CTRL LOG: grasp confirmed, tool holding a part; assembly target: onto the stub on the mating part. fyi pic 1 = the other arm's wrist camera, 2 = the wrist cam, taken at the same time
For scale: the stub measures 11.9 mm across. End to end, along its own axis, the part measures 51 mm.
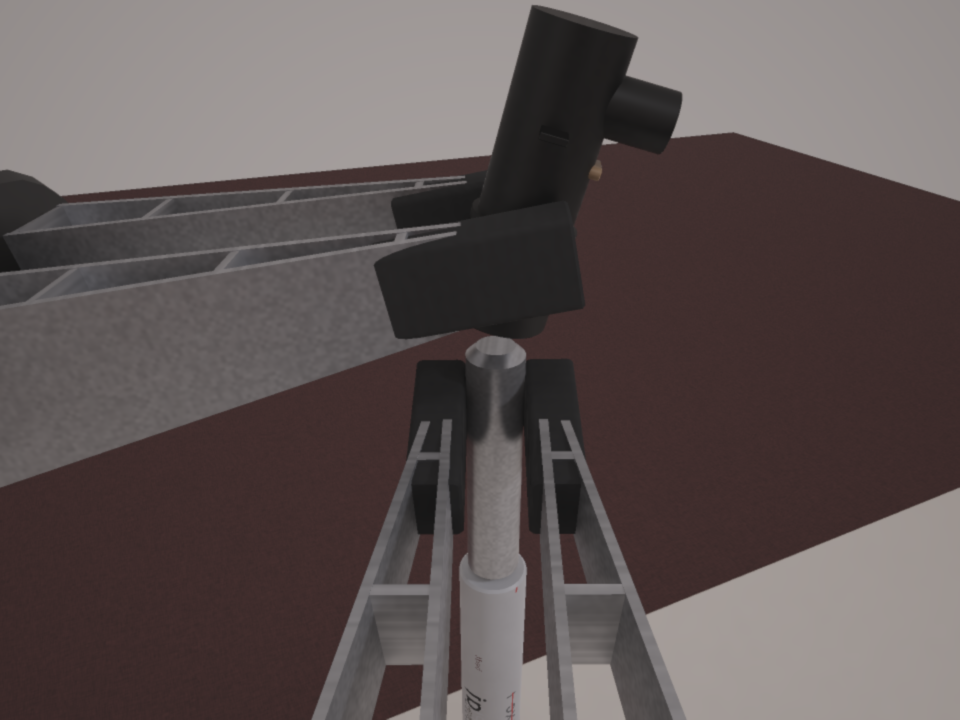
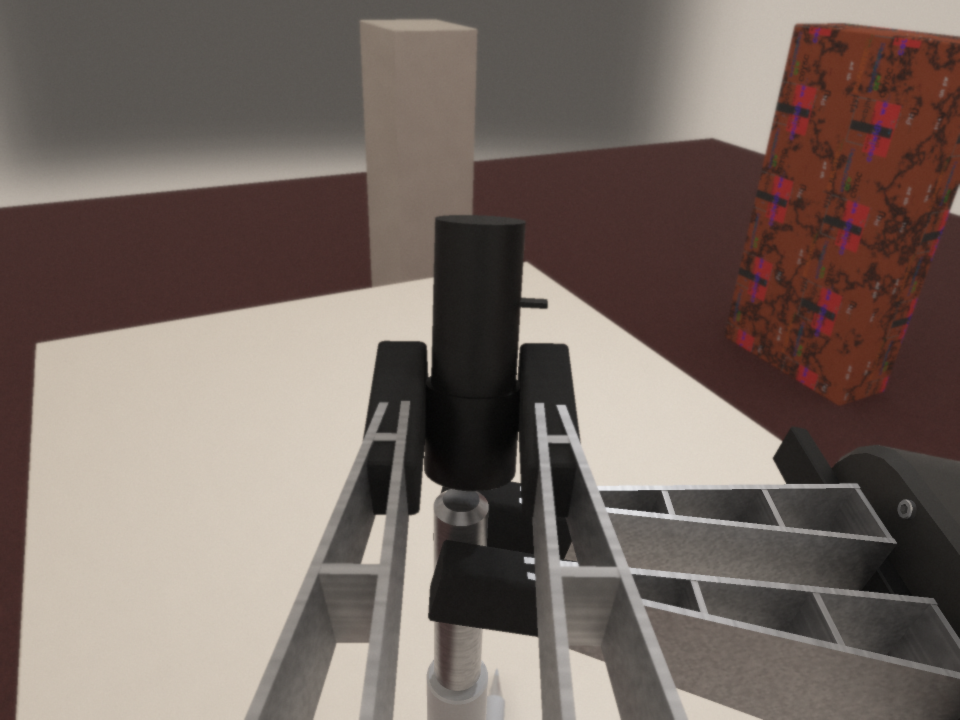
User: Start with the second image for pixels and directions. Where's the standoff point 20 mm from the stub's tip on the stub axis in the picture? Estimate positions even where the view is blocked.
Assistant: (462, 423)
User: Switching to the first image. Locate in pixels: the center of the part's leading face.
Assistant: (496, 312)
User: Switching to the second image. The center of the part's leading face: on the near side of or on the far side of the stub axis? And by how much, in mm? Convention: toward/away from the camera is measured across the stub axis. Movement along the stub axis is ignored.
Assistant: 0.0 mm
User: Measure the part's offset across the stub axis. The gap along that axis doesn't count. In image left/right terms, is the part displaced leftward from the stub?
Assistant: No
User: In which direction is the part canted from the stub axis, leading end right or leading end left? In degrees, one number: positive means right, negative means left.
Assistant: -1
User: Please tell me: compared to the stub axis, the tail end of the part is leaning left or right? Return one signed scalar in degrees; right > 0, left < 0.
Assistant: 1
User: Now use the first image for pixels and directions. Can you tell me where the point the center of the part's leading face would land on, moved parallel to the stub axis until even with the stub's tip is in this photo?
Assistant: (495, 349)
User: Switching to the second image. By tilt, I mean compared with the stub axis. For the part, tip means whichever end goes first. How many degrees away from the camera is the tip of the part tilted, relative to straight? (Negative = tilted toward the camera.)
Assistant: -15°
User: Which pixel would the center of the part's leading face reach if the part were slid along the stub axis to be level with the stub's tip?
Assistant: (469, 499)
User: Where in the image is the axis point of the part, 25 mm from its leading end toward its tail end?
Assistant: (474, 355)
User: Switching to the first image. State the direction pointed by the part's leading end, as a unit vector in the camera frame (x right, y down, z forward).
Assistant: [-0.25, 0.83, 0.50]
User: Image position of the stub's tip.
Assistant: (495, 345)
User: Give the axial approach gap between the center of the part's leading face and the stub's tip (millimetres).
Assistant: 7.8
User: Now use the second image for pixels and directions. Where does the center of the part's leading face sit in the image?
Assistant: (469, 470)
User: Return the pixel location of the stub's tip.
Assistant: (461, 499)
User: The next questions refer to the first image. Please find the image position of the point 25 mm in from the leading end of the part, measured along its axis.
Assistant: (534, 186)
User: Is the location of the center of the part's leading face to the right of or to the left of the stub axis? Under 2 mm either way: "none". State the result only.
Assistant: none
